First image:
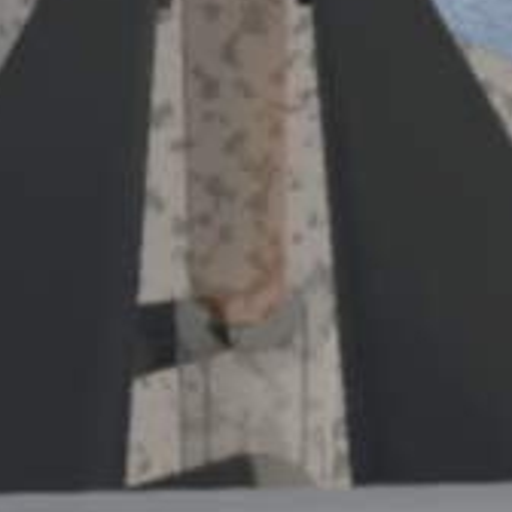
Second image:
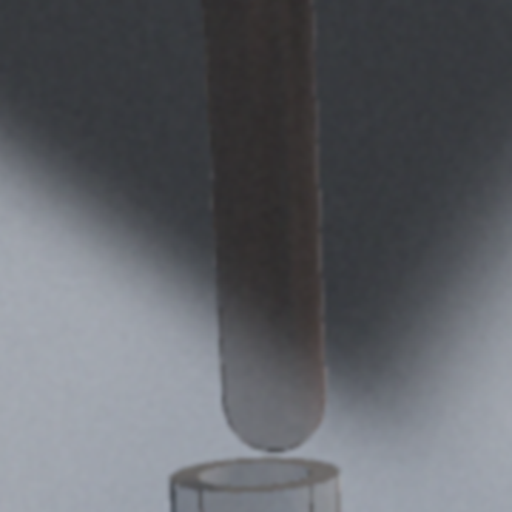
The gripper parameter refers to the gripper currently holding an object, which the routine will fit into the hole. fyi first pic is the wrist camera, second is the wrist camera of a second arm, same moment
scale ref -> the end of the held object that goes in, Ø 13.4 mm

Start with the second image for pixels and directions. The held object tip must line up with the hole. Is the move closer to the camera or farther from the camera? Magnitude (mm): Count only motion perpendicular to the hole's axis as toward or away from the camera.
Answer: farther, 3.1 mm
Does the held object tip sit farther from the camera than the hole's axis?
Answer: no
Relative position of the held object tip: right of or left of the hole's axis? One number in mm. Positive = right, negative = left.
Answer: 2.9
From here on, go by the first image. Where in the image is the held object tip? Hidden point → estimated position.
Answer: (237, 310)
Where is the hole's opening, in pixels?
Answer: (255, 311)
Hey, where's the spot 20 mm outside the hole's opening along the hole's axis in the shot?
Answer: (255, 199)
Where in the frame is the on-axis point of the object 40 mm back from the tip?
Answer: (234, 71)
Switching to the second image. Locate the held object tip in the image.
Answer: (276, 450)
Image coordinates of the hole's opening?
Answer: (254, 473)
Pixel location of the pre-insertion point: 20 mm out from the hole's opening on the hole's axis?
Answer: (248, 322)
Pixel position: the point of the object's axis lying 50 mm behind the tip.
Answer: (259, 47)
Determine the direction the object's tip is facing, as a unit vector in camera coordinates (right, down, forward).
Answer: [0.04, 0.98, 0.22]
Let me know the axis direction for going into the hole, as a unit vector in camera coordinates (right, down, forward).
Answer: [0.04, 0.98, 0.22]
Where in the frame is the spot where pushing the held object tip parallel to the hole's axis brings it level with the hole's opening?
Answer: (277, 477)
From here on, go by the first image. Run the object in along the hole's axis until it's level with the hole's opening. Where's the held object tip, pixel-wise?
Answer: (237, 329)
